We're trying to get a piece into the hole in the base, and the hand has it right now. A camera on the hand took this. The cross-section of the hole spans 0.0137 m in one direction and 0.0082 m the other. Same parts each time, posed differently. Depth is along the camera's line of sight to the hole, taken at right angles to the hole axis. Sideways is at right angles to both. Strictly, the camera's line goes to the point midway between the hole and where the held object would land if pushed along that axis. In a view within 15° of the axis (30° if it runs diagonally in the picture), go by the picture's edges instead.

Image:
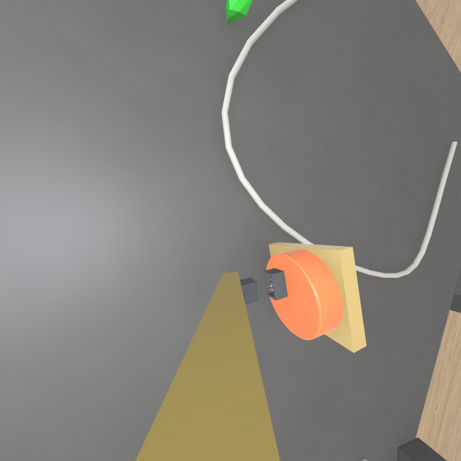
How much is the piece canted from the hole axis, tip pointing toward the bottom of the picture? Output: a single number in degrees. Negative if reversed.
0.6

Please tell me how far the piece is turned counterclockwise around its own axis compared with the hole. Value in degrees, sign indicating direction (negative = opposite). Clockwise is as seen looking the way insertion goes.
-9.5

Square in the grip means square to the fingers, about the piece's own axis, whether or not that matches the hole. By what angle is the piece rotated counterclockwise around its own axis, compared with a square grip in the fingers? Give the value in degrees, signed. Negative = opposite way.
0.0

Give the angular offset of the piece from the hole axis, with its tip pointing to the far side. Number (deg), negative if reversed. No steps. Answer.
-1.1

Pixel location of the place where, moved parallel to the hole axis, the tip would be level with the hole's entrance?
x=267, y=285

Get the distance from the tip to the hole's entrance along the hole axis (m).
0.009

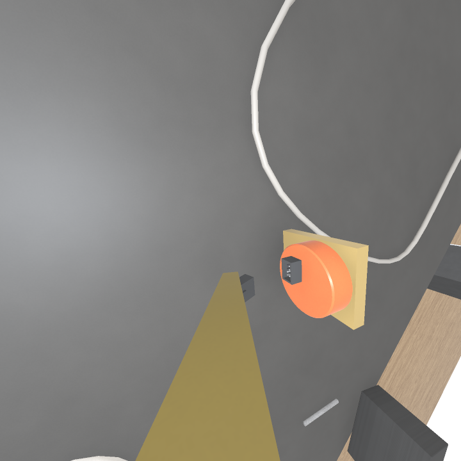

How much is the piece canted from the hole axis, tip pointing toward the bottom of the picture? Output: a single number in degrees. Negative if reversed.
-12.3

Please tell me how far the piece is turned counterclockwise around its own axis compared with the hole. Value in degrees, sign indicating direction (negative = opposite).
-1.8

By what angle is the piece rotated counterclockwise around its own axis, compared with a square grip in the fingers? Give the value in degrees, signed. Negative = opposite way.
-2.3

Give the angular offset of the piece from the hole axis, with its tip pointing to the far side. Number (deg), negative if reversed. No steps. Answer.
18.2

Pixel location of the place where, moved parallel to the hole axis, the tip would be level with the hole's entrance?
x=286, y=273

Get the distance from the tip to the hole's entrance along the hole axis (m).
0.029

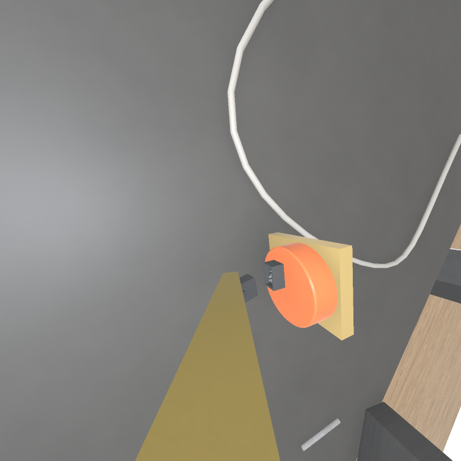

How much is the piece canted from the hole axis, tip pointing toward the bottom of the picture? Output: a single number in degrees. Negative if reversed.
-9.3

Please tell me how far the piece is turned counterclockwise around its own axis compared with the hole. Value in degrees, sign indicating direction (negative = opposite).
-2.4

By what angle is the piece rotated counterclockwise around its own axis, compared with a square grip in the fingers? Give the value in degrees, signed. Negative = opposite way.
0.4

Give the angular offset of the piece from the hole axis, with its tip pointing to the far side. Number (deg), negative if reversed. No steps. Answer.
3.1

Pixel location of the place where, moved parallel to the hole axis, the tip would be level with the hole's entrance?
x=268, y=279

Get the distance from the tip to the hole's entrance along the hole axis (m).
0.012

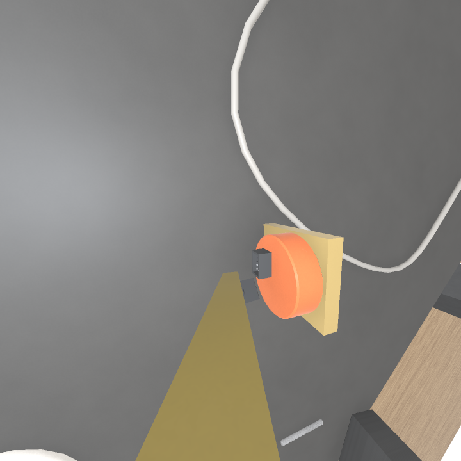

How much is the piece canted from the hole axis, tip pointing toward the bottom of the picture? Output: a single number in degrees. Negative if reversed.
-4.9

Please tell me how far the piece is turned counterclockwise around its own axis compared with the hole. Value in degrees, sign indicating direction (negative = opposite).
30.9

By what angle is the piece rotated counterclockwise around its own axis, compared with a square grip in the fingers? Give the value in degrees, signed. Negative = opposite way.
30.9

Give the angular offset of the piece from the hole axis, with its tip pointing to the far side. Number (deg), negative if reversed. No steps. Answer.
1.3

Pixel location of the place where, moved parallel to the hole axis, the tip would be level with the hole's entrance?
x=257, y=287

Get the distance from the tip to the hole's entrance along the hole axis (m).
0.003
